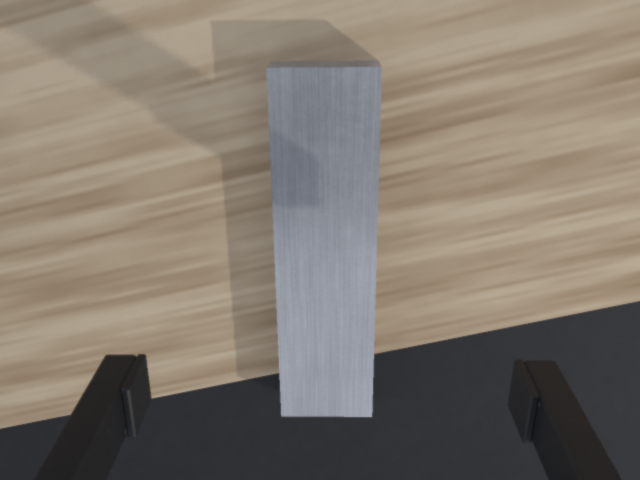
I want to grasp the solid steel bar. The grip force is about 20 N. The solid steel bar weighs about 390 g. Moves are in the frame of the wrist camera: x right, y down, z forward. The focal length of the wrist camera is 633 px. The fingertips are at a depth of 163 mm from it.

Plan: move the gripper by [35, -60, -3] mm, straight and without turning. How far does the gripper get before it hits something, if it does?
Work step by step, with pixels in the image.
Path of the gripper's tip: [329, 379] to [468, 144]
Height above the table: 59 mm to 37 mm
Nothing is in the way.
Answer: All the way

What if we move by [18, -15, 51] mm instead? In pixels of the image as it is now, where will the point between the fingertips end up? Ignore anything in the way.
[378, 302]

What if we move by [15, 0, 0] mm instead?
[385, 379]
